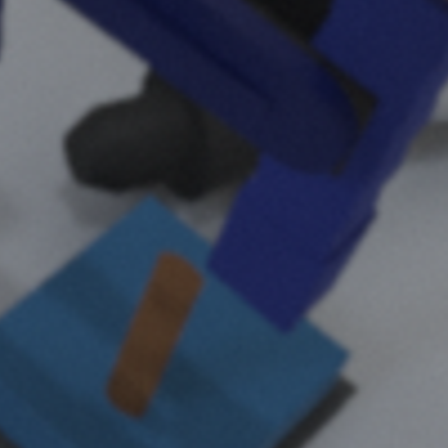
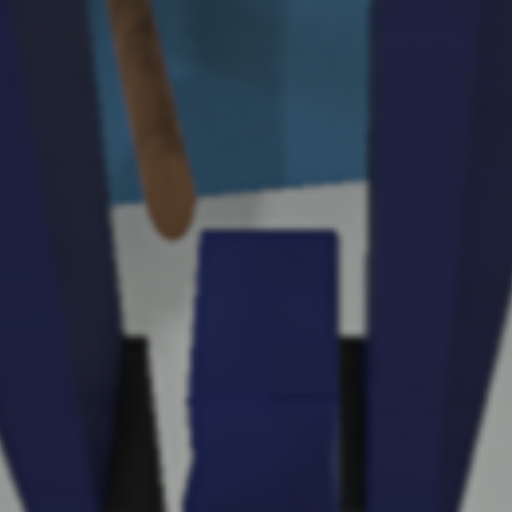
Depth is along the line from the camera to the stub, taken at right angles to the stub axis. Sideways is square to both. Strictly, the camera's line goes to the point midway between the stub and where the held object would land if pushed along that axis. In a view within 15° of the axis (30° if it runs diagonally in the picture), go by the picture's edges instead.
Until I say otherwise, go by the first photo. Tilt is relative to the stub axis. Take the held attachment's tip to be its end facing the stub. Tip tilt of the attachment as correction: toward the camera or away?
As correction, the tip should be tilted 10.6° toward the camera.
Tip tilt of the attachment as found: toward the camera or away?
As found, the tip is tilted 10.6° away from the camera.
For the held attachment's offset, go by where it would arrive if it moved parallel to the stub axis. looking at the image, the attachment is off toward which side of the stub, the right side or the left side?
the right side
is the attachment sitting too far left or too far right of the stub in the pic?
too far right
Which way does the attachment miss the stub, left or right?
right
